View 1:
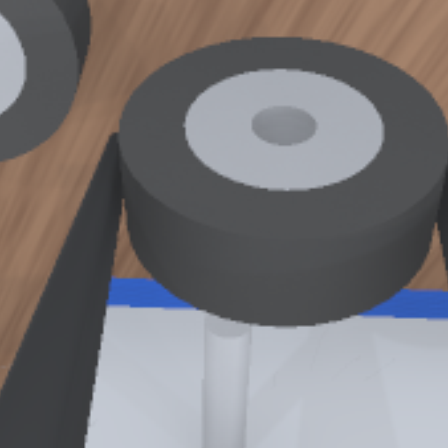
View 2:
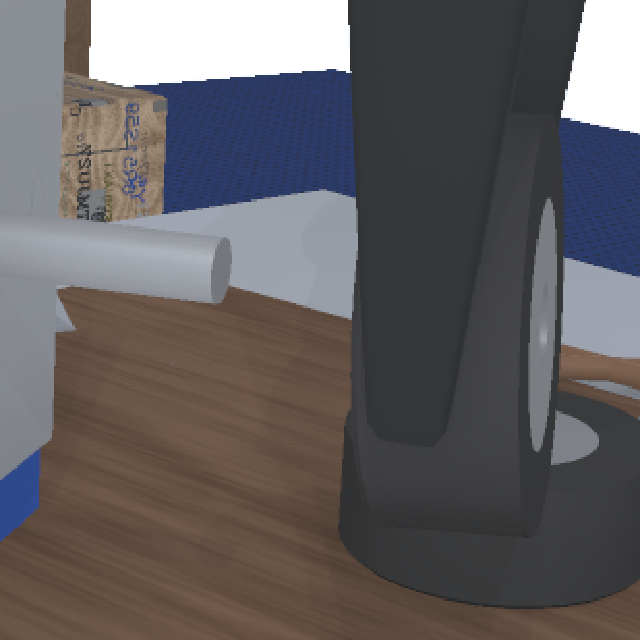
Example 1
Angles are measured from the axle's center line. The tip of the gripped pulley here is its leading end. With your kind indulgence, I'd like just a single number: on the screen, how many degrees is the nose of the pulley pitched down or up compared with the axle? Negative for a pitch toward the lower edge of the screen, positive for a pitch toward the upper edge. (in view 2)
-3.8°
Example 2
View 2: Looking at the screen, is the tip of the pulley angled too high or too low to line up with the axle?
Too low
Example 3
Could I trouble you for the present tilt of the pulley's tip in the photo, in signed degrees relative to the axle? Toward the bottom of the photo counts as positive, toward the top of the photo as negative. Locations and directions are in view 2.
+3.8°
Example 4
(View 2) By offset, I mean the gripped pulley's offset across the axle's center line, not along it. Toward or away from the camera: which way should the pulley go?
Away from the camera
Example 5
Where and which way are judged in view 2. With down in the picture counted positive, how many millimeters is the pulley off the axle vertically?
2.8 mm
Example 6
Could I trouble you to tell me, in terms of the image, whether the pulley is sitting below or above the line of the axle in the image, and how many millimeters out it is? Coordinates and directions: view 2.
Below, 2.8 mm
